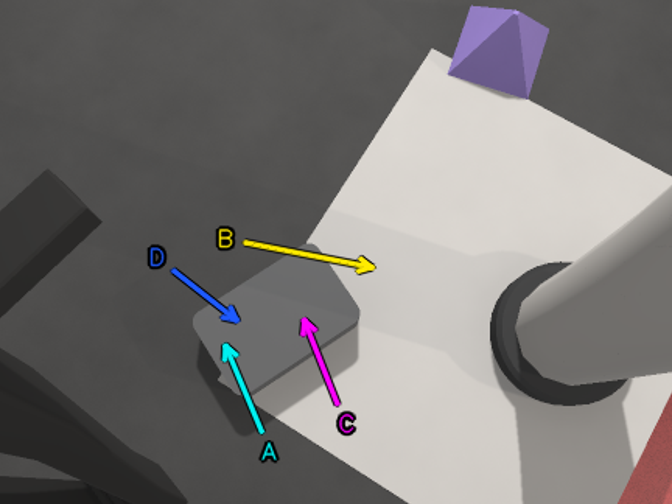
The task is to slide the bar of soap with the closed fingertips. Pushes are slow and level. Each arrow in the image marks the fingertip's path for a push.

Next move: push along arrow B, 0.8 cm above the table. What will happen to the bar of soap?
It slides, and turns clockwise by about 25° (seen from above).
